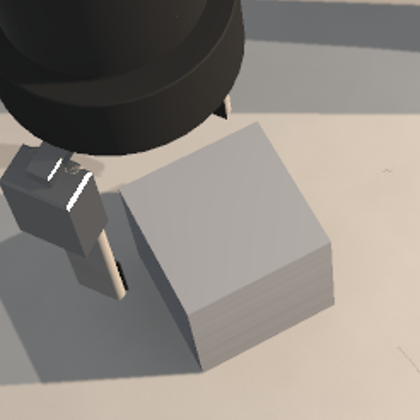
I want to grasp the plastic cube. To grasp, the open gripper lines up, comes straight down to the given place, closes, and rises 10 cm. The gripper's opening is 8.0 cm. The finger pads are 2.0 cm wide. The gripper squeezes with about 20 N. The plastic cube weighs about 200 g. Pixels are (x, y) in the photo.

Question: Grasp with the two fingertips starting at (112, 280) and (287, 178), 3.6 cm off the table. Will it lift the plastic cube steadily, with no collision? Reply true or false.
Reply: true
